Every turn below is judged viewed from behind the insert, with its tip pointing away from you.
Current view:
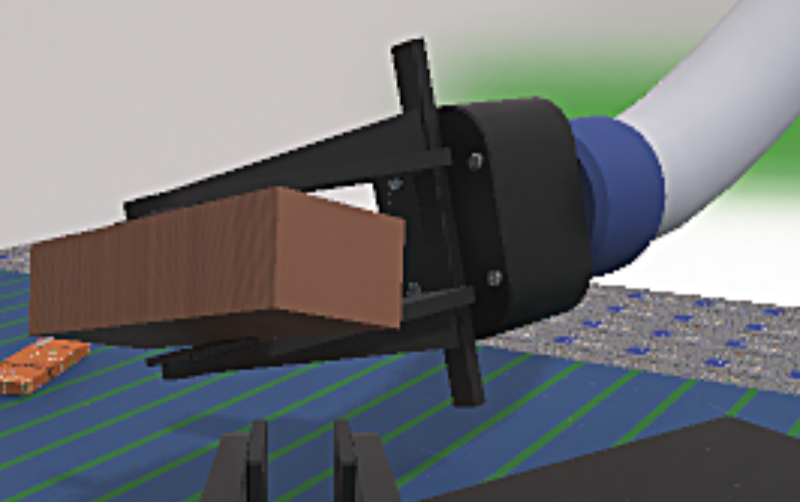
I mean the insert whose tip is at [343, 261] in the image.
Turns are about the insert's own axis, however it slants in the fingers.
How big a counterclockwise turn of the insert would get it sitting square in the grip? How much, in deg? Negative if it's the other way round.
-17
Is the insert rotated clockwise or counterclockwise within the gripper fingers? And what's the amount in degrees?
17° counterclockwise
